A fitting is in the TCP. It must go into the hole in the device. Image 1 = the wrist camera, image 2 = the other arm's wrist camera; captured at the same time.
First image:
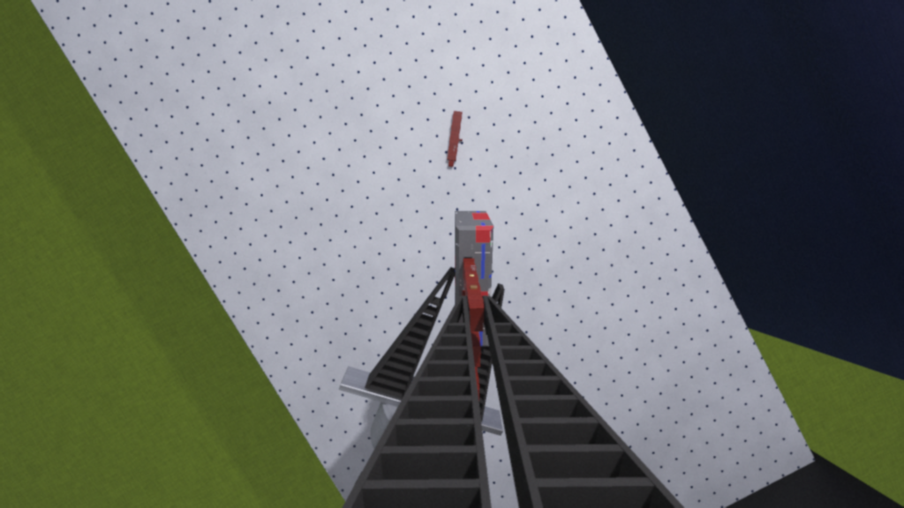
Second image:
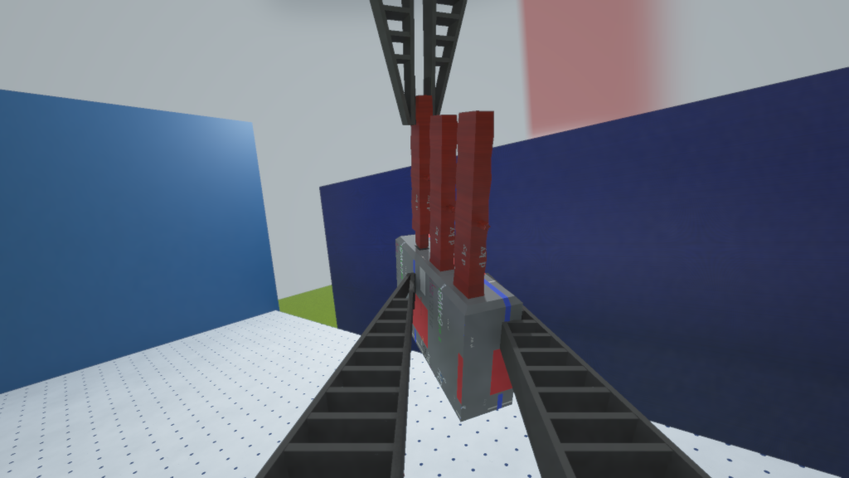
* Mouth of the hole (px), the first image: (467, 262)
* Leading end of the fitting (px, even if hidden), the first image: (467, 263)
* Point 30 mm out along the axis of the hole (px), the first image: (470, 281)
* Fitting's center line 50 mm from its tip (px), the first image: (473, 297)
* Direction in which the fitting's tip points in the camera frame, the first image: [-0.01, -0.32, 0.95]
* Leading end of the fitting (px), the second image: (422, 246)
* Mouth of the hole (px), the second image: (422, 247)
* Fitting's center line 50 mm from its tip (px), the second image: (421, 147)
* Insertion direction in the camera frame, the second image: [0.01, 0.95, 0.32]
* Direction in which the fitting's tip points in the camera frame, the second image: [0.01, 0.95, 0.32]
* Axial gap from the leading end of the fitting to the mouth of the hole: 0.5 mm
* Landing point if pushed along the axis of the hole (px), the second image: (422, 247)
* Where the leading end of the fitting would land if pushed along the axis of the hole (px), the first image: (467, 262)
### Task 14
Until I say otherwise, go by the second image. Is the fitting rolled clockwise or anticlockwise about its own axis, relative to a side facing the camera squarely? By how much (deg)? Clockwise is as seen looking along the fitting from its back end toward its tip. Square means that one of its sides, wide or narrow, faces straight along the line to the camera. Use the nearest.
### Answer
Unclear from this view: probably between 16.0° anticlockwise and 51.0° anticlockwise. A closer look or another angle would help.
